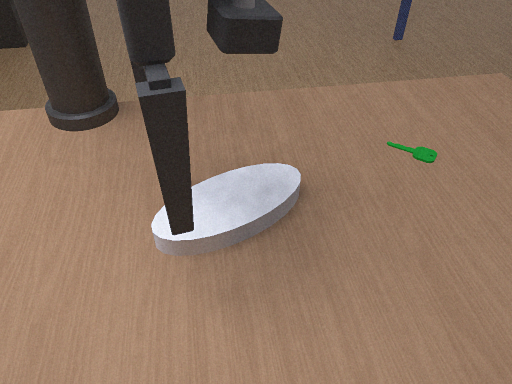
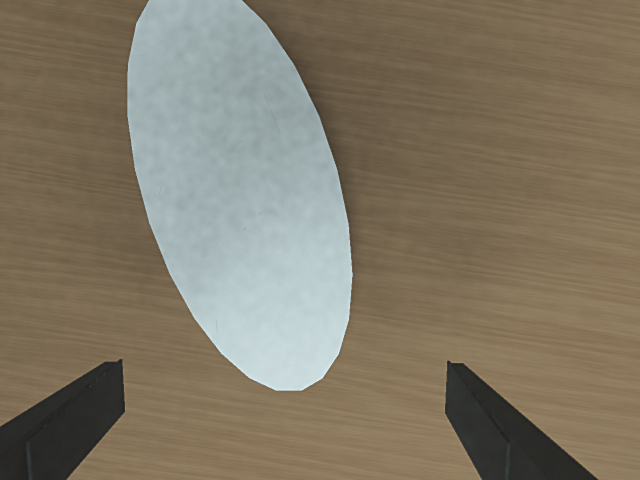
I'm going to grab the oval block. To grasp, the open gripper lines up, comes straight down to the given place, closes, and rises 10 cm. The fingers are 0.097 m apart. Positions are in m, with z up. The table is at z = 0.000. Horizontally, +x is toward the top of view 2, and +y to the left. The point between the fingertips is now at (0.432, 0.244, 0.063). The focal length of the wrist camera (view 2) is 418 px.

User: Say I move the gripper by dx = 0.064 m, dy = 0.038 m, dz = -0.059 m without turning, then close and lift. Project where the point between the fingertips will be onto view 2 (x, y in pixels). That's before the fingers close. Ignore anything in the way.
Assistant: (204, 176)

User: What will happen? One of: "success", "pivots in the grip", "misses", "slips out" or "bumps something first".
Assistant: bumps something first
